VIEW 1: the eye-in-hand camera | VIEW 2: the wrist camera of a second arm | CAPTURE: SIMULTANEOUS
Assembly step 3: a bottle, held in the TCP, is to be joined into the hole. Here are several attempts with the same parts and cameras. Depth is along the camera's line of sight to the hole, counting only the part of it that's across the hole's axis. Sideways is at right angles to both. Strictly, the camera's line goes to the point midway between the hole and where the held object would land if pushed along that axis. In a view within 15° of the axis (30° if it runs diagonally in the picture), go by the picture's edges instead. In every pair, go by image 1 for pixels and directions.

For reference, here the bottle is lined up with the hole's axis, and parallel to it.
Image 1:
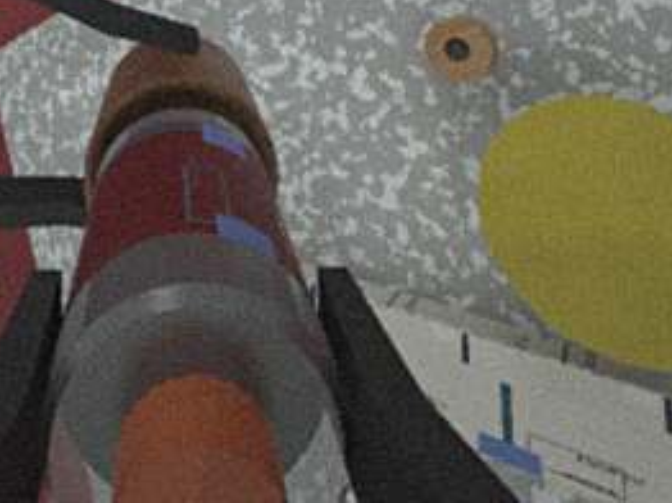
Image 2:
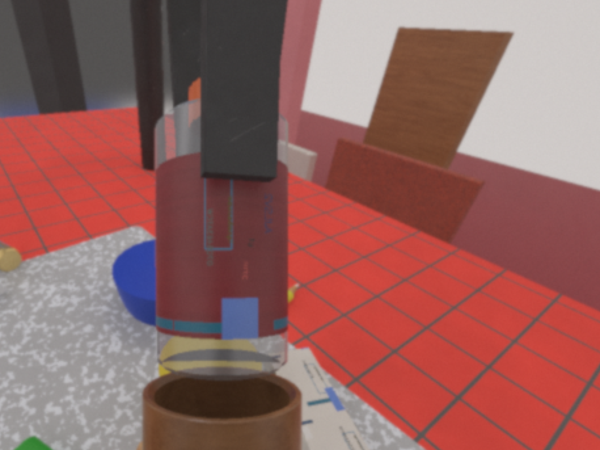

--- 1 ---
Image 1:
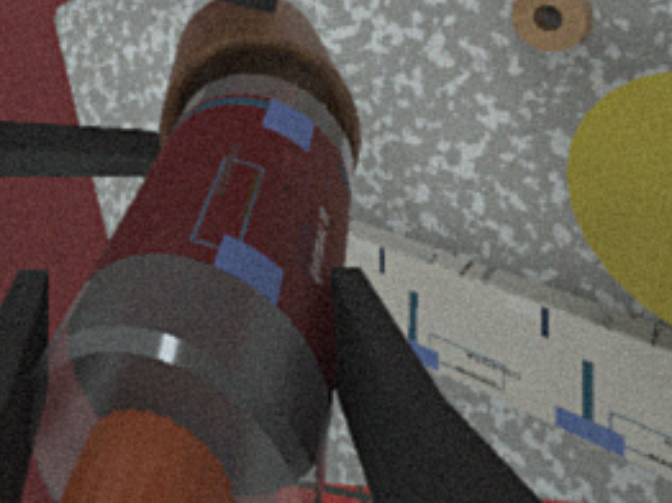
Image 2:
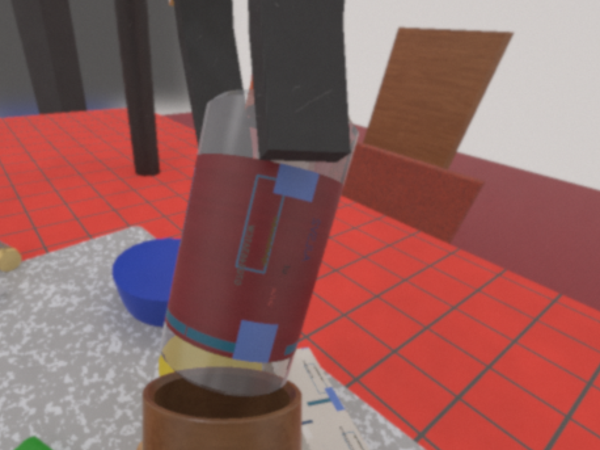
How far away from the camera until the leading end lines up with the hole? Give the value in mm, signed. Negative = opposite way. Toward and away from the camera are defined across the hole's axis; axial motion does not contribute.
-0.6

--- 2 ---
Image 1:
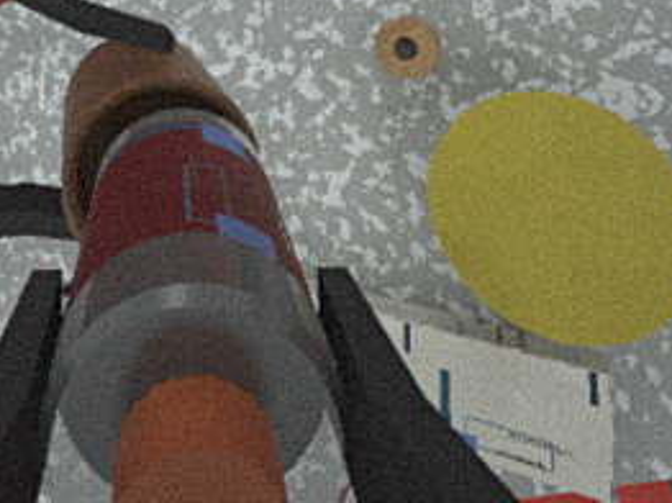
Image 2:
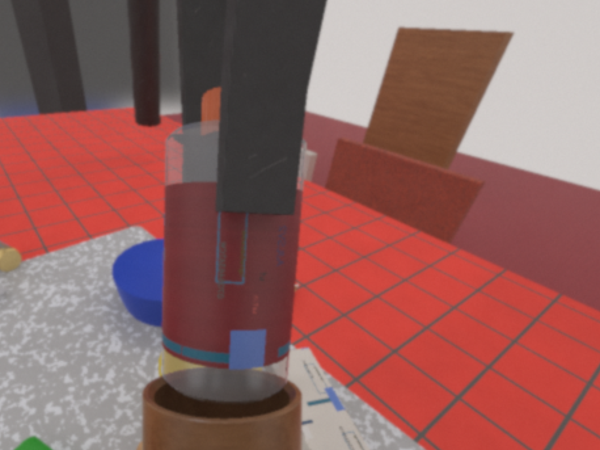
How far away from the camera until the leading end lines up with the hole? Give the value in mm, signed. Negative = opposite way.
-3.5
